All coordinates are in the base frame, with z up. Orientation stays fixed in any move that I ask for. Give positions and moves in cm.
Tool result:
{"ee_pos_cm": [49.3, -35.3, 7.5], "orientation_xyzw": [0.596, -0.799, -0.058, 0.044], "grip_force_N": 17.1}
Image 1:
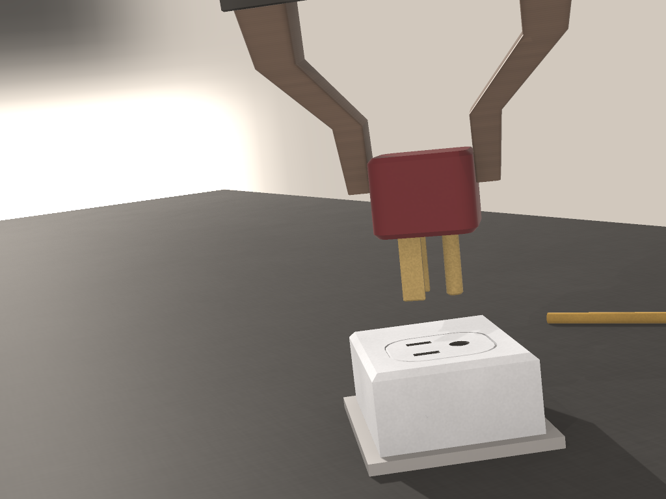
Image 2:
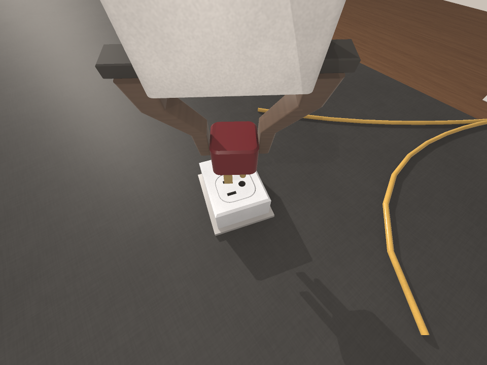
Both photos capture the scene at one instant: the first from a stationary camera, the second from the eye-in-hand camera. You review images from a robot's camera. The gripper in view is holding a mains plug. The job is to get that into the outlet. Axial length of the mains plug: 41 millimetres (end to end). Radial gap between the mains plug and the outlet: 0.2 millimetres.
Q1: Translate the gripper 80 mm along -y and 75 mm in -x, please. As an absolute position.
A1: [41.8, -43.3, 7.5]
